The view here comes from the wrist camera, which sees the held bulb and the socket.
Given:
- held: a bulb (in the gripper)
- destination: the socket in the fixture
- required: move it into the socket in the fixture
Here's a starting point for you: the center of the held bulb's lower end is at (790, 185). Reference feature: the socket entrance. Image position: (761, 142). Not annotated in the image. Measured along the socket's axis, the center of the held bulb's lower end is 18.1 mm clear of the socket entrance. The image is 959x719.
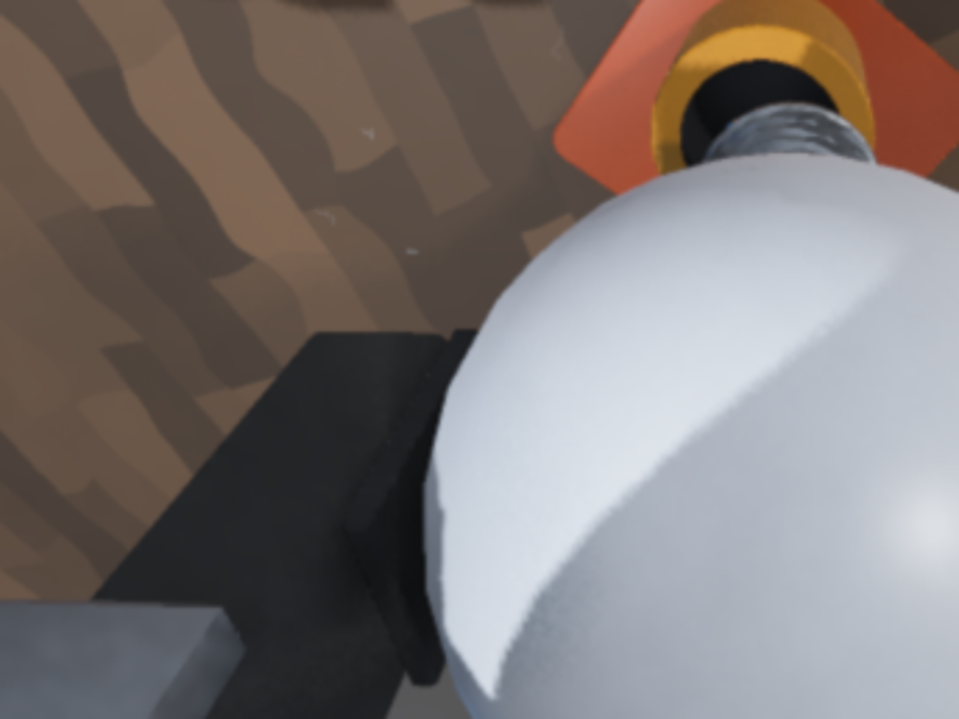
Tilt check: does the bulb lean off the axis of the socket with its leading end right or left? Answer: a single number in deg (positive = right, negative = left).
-1
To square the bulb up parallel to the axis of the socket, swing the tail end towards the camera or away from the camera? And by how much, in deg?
2 degrees towards
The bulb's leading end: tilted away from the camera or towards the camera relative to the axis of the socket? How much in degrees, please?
2 degrees towards
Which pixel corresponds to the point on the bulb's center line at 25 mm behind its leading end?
(789, 279)
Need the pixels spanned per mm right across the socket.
6.2
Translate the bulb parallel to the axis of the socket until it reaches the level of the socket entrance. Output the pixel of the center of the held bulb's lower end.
(792, 140)
